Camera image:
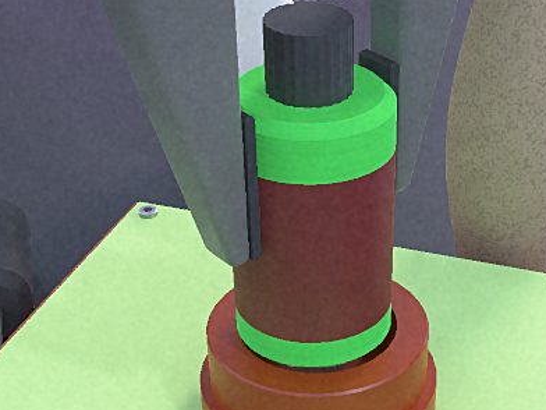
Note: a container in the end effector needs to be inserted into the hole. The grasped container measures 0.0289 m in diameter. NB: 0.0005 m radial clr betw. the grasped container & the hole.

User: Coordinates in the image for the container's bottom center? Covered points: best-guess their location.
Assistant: (314, 326)

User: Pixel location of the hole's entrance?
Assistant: (318, 323)

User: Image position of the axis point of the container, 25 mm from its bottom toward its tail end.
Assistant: (312, 213)

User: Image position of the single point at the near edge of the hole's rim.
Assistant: (319, 373)

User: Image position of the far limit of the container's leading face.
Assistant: (313, 289)

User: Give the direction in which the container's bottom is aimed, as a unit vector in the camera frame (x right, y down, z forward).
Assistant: [-0.02, 0.81, 0.58]

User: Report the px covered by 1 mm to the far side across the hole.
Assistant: 3.1

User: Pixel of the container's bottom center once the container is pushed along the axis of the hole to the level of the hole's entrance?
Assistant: (314, 327)

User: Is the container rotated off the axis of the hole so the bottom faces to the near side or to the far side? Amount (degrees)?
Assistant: 0°

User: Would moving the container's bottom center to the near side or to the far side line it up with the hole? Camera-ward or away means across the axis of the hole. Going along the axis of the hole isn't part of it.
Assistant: Far side

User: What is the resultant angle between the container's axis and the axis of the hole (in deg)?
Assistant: 0°
